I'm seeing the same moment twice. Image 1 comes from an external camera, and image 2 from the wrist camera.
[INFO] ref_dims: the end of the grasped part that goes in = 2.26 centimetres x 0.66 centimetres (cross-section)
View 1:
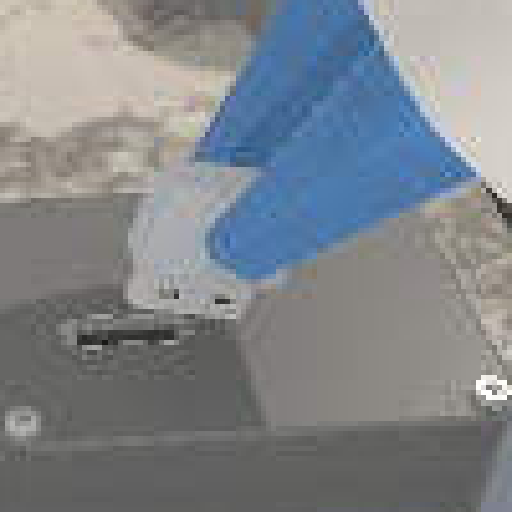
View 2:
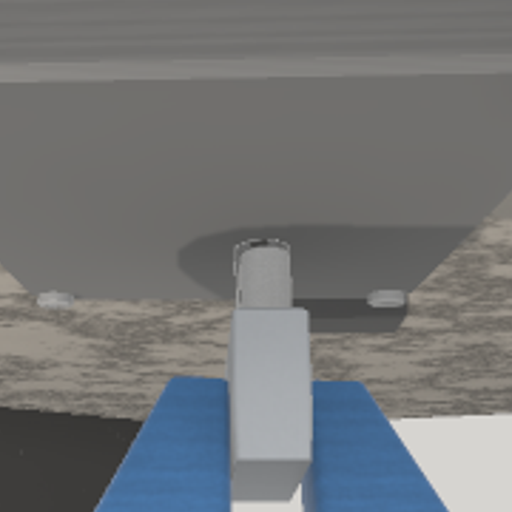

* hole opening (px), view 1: (128, 330)
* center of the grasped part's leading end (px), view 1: (183, 304)
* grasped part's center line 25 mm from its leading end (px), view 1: (233, 198)
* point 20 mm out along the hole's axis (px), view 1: (143, 246)
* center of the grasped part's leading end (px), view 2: (260, 281)
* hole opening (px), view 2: (259, 260)
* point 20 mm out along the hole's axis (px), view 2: (260, 391)
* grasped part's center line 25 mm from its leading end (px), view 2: (265, 454)
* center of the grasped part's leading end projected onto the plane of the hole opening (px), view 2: (260, 244)
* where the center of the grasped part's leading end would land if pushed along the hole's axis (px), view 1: (178, 325)

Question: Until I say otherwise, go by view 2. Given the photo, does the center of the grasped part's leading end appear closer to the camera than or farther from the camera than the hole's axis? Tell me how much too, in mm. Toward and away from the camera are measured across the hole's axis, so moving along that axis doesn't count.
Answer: closer, 9 mm

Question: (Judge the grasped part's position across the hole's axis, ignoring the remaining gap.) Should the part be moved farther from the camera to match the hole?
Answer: Yes

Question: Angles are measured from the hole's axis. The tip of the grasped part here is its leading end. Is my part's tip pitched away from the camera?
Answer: Yes.

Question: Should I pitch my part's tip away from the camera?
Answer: No.
